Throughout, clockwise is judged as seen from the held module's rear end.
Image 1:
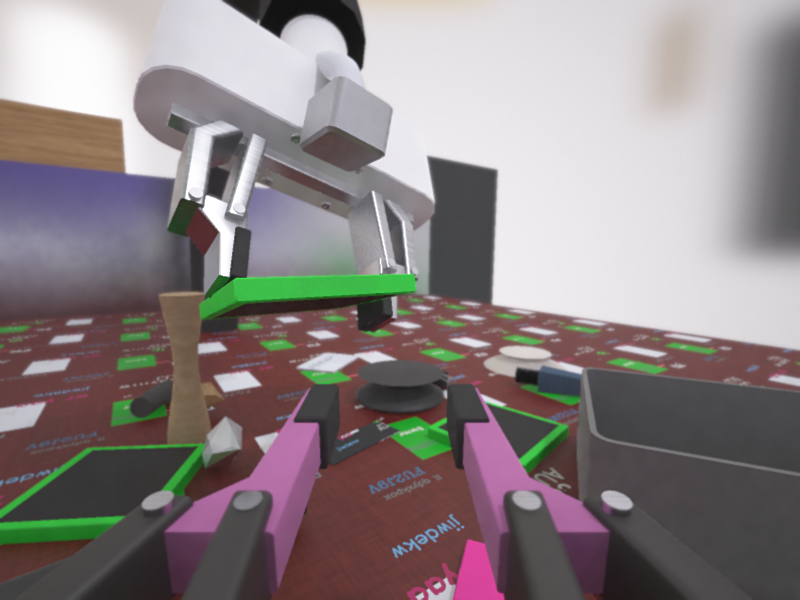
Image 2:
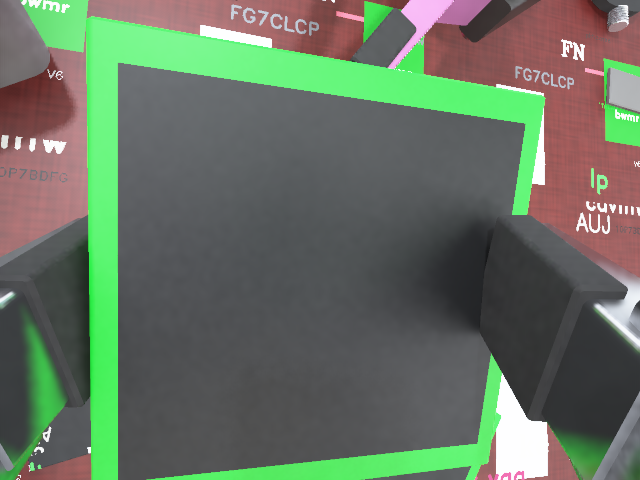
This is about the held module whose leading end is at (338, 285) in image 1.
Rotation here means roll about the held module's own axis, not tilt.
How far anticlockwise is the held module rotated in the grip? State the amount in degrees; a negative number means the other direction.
-16
